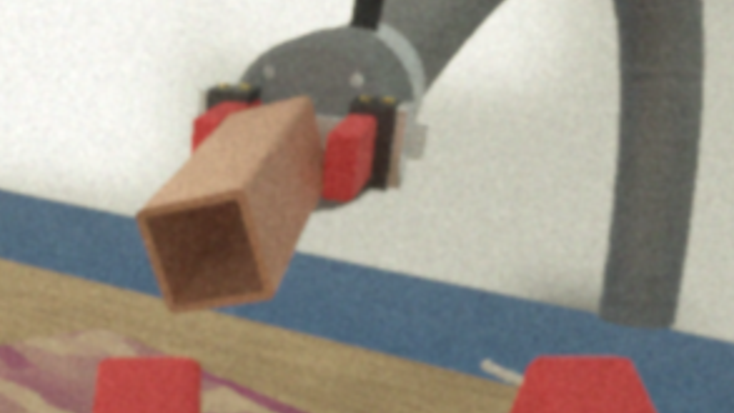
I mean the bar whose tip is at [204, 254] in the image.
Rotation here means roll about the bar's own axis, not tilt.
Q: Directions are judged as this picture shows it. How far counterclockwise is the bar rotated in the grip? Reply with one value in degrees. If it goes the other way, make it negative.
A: 18

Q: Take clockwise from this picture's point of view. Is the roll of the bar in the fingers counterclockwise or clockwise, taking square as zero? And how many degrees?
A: 18° counterclockwise

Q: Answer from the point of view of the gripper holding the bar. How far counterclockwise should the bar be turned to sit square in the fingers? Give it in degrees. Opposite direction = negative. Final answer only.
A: 18

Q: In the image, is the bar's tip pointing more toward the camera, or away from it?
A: toward
